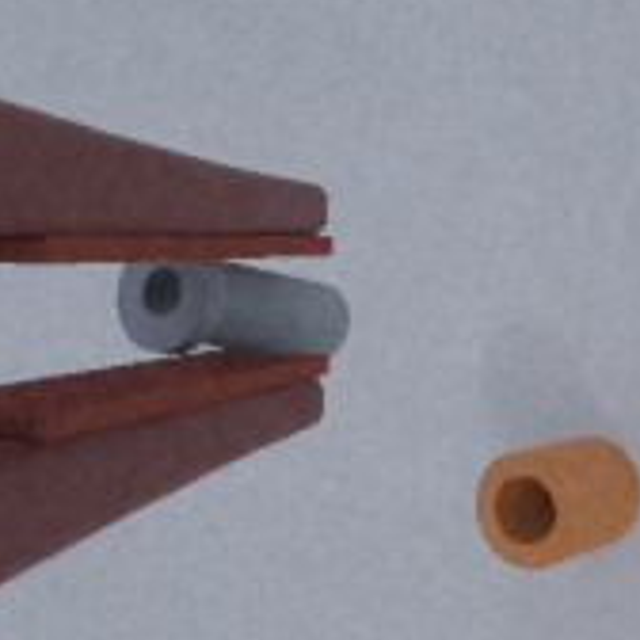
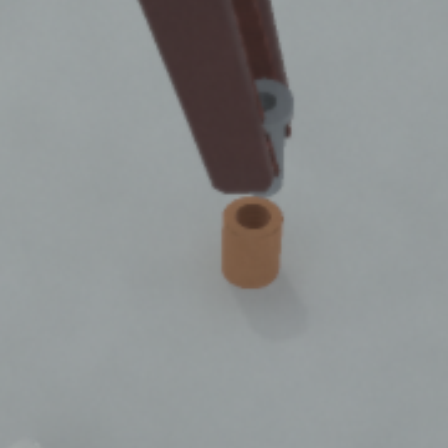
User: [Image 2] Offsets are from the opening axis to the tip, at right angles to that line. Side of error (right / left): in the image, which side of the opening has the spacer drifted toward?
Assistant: Right
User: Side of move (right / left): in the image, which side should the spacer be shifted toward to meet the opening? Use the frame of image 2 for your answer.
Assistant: Left
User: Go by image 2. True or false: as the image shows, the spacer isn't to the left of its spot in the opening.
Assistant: True
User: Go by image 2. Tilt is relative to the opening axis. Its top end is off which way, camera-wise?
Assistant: Toward the camera.
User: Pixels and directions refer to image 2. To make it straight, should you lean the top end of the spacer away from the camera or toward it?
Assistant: away
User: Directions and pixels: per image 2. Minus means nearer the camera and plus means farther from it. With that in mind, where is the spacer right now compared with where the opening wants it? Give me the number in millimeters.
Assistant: -20 mm
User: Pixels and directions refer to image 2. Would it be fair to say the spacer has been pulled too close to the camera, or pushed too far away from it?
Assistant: pulled
